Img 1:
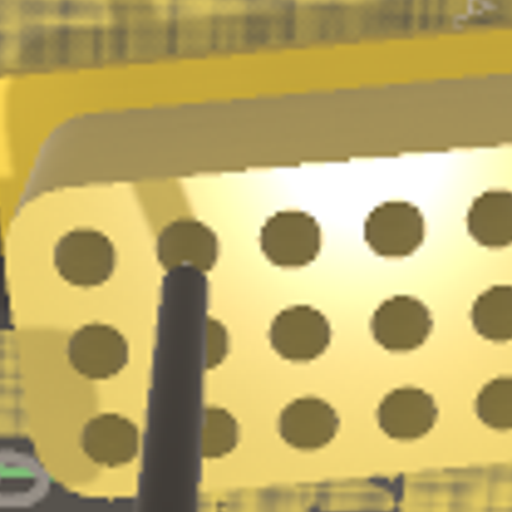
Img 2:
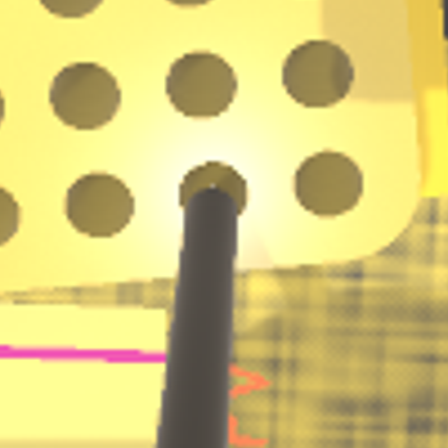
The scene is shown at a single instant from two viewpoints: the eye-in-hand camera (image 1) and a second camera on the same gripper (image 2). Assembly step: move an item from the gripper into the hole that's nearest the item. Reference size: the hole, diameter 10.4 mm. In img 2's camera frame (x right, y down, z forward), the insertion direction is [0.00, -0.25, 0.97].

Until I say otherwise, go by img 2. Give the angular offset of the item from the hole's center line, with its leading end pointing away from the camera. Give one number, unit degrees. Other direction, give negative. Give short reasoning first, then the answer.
Leading end at (213,188)
50 mm back along its center line: (200,339)
If it were straight, that would be at (200,339)
The difference has a component of 0.0 px farther from the camera
At about 7.8 px/mm, that's 0.0 / 7.8 = 0.0 mm
Its back end leans asin(0.0 / 50) = 0° that way
Final answer: 0
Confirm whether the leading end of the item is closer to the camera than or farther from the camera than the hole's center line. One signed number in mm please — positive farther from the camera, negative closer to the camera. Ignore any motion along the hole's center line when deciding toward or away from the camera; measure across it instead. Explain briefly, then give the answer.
Img 2: leading end at (213,188), hole at (213,194)
Img 1: leading end at (186,264), hole at (187,248)
Let g be the gap along the axis, d the offset away from img 2's camera, and s the offset to the right in img 2
s ≈ -0.1 mm
In img 2 it looks -1.0 mm out along the axis: 0.36 g + 0.93 d = -1.0
In img 1 it looks 2.5 mm out along the axis: 0.36 g - 0.93 d = 2.5
Solving: g = 2.1 mm, d = -1.9 mm
Final answer: -1.9
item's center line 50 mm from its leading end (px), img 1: (175,401)
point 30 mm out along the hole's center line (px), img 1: (181,322)
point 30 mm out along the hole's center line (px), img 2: (206,277)
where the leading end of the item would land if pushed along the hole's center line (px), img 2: (214,182)
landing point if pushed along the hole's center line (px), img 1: (187,259)
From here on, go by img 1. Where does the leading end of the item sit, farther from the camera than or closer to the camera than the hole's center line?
farther
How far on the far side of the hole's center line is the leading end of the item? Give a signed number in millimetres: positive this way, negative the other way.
1.9
